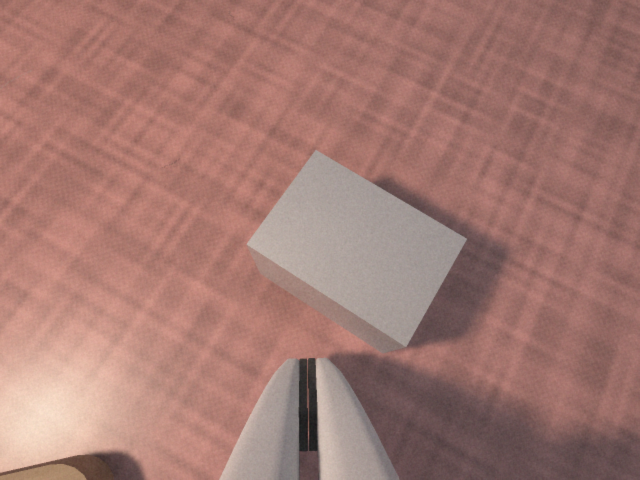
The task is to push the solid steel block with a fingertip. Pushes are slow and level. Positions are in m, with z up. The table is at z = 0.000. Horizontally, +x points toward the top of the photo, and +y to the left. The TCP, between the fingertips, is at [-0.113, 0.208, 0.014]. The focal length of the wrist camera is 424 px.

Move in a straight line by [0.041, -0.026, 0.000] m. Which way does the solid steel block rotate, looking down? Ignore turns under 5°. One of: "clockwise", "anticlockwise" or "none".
anticlockwise

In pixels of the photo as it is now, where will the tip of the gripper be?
[391, 241]

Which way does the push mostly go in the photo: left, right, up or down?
up
